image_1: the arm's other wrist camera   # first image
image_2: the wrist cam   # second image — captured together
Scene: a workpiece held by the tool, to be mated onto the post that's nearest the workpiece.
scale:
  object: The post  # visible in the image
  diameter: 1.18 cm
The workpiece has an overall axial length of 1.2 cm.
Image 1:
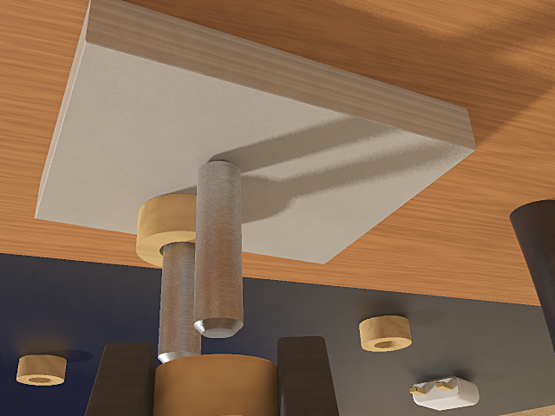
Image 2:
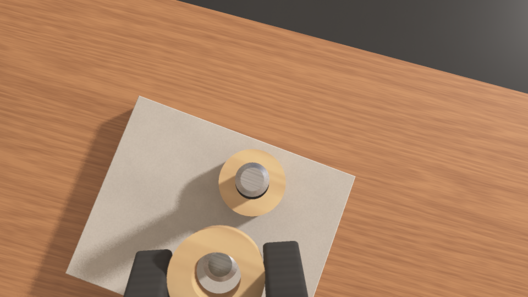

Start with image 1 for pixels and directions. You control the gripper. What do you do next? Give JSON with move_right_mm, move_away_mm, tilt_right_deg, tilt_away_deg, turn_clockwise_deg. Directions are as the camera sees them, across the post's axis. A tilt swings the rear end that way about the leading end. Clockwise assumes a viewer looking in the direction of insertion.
{"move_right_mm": 0.3, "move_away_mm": 0.4, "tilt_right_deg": 0, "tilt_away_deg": 0, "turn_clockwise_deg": 0}

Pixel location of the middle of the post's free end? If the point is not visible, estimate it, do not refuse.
(218, 333)

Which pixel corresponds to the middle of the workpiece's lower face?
(216, 369)

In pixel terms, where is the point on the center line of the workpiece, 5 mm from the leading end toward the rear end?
(216, 392)

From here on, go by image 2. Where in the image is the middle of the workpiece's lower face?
(219, 270)

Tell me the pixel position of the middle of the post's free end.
(220, 264)

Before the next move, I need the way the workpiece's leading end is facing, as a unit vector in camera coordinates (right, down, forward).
[-0.03, 0.11, 0.99]

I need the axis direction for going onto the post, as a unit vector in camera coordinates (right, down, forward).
[-0.03, 0.11, 0.99]

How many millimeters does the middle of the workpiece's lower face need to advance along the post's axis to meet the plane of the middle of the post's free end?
9 mm

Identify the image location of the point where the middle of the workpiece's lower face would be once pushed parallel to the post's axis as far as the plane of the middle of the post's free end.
(221, 265)

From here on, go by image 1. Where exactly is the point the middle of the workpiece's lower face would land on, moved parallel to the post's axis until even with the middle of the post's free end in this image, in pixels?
(217, 332)

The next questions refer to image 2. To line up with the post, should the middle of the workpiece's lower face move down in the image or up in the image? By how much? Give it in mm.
0 mm
